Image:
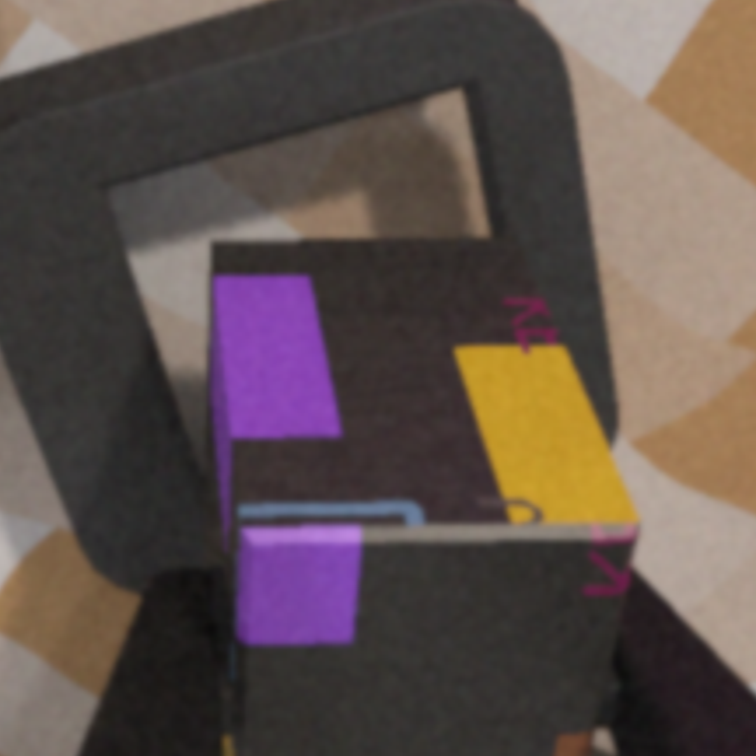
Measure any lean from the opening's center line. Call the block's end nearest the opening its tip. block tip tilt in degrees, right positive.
2
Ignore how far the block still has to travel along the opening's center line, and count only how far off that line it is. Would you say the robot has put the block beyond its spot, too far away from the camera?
Yes
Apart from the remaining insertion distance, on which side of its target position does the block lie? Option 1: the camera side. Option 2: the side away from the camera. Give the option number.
2
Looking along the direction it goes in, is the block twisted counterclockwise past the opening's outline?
No.
